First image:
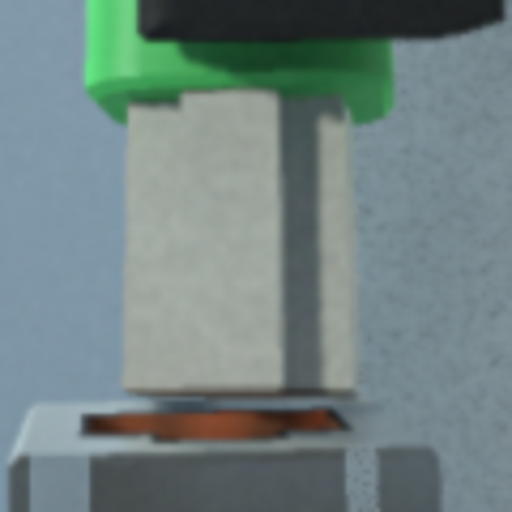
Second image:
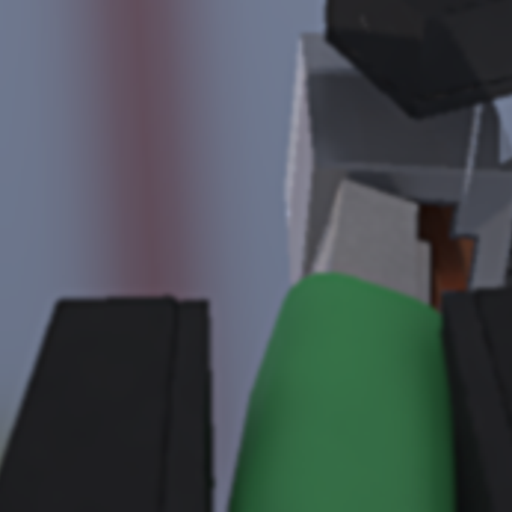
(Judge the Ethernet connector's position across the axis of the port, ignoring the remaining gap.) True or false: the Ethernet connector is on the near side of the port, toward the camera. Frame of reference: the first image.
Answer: False

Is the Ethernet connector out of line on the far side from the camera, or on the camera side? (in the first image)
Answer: On the far side from the camera, 4.6 mm.

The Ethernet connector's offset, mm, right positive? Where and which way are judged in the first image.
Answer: 1.7 mm

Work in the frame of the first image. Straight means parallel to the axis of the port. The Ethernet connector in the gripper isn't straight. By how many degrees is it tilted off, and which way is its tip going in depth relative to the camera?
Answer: 9°, tip toward the camera

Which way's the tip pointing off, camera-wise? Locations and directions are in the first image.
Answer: Toward the camera.
